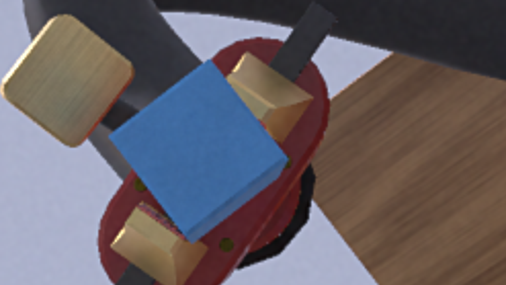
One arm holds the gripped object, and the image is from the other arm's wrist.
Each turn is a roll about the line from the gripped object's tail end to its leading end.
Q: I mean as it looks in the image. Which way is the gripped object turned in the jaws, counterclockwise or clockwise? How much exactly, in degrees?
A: clockwise, 17°
